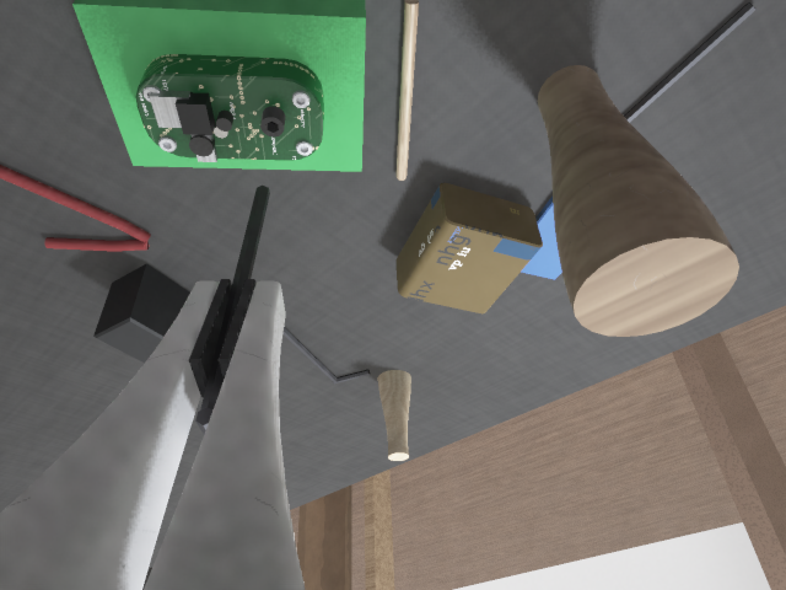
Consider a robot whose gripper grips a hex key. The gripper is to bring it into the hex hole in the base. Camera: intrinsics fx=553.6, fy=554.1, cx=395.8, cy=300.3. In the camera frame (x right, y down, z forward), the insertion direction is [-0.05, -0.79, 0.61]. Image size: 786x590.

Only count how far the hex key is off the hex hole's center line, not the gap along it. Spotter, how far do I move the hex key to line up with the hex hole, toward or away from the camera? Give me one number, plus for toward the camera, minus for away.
+0.6 mm
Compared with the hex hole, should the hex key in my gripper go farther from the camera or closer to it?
It should go closer to the camera.
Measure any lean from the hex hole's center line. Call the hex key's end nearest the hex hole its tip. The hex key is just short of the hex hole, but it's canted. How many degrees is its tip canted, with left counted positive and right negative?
-3°
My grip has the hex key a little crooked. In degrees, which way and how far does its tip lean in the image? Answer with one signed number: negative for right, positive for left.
-3°
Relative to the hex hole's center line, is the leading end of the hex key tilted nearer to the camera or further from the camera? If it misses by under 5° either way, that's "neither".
neither
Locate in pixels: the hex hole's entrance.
[272, 127]
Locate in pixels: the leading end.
[263, 190]
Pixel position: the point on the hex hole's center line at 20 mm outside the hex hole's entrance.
[265, 175]
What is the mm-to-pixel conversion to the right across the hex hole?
3.8
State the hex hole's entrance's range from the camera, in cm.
16.0 cm
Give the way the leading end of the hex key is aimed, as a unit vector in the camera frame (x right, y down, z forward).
[0.00, -0.77, 0.64]
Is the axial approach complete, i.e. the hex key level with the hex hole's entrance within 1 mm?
no
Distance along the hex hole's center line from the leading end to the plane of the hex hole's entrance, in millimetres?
24.7 mm
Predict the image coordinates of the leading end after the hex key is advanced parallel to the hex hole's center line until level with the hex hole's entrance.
[272, 129]
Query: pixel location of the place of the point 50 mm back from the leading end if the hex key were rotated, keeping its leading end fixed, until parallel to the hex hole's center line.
[237, 367]
